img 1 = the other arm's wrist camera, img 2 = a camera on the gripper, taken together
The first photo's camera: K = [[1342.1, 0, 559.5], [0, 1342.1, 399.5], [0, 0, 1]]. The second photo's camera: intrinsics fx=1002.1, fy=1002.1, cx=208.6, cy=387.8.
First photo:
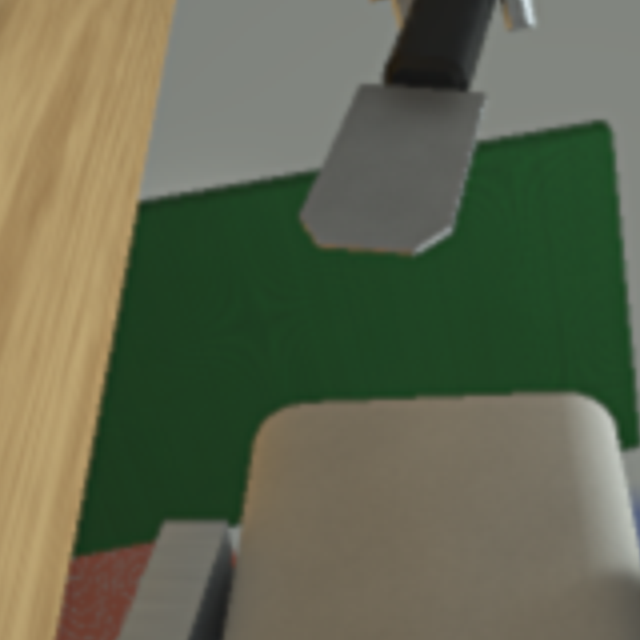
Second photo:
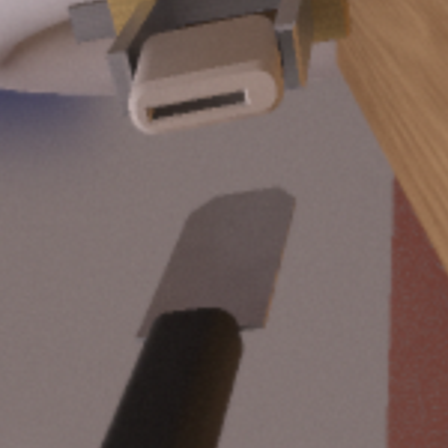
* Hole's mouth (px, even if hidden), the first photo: (458, 445)
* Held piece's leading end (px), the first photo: (366, 248)
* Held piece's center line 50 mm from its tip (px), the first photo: (416, 109)
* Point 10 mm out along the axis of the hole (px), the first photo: (456, 396)
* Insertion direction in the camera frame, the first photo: [0.09, 0.58, -0.81]
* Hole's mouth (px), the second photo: (197, 106)
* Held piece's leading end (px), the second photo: (247, 192)
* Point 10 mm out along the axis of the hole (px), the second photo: (195, 120)
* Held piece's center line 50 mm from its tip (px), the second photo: (207, 309)
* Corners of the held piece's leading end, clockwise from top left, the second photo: (215, 196), (278, 186), (279, 188), (216, 198)
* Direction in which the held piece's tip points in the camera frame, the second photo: [0.18, -0.58, 0.79]
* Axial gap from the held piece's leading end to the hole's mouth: 53.4 mm
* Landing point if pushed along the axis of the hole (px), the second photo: (245, 107)
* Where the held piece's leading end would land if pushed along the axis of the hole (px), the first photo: (353, 469)
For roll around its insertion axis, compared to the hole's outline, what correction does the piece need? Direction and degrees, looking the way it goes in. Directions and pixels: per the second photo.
Clockwise 2°
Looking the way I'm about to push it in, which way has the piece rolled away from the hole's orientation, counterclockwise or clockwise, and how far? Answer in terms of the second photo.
Counterclockwise, 2°.
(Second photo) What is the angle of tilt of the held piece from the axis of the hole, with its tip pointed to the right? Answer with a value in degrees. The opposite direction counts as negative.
9
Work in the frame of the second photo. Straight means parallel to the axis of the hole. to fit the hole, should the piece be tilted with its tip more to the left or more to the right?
left
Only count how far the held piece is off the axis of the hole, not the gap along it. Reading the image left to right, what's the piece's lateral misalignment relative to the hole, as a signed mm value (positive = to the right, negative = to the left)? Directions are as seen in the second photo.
+12.8 mm
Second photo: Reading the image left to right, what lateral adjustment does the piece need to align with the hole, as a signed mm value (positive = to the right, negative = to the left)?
-12.8 mm
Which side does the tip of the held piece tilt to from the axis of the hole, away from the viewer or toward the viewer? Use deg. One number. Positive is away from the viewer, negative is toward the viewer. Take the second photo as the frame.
-1
